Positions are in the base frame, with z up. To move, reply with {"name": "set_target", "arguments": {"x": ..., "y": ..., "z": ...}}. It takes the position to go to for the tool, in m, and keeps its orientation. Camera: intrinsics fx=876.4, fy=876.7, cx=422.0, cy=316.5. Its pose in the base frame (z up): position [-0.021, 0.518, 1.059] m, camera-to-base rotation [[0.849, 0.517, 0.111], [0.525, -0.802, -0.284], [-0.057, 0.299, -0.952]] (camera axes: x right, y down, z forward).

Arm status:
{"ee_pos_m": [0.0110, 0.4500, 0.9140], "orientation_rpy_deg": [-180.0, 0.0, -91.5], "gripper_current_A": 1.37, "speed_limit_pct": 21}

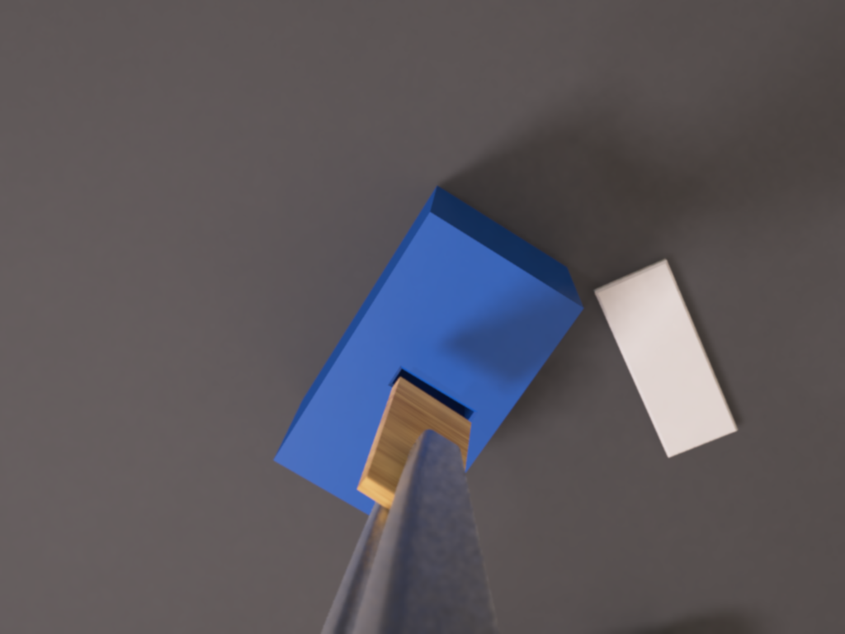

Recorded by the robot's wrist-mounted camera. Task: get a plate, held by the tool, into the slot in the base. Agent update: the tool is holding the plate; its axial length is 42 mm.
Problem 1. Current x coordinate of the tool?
0.0110

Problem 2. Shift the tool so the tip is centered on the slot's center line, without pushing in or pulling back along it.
{"name": "set_target", "arguments": {"x": 0.0123, "y": 0.4475, "z": 0.9140}}
